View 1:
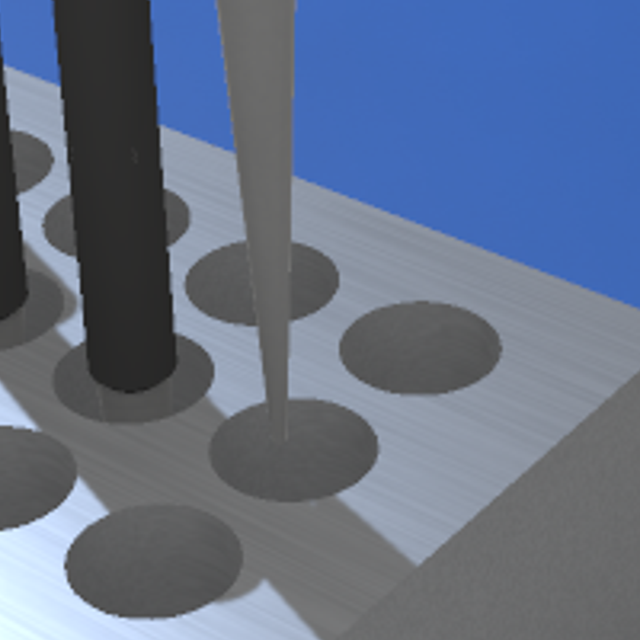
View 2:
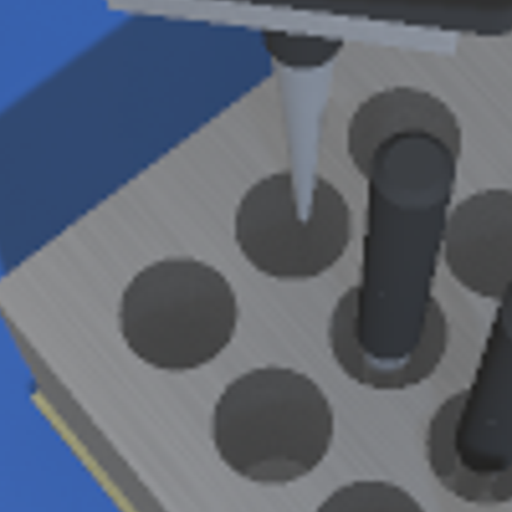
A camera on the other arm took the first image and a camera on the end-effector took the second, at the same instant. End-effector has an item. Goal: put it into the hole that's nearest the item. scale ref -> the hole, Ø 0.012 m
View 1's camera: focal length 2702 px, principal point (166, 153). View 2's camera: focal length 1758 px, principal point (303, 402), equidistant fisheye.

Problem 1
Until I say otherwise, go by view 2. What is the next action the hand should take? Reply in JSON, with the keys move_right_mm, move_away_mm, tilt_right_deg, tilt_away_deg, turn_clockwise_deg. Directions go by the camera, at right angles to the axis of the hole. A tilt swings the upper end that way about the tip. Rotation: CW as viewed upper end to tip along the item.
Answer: {"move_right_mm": -1.1, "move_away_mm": -0.4, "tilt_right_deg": 0, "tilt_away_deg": 0, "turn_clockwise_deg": 0}
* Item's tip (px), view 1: (279, 439)
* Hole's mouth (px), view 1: (293, 448)
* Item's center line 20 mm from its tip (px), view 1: (266, 197)
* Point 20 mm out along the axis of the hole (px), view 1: (281, 209)
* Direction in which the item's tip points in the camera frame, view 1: [0.06, 0.85, 0.52]
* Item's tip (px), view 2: (303, 216)
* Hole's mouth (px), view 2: (293, 224)
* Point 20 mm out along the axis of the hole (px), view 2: (292, 147)
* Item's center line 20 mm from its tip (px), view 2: (303, 137)
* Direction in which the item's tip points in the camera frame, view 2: [0.00, 0.26, 0.97]
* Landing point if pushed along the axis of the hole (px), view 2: (303, 221)
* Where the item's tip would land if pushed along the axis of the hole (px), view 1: (280, 454)
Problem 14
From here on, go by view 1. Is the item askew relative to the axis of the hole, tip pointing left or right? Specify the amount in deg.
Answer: 0.0 degrees
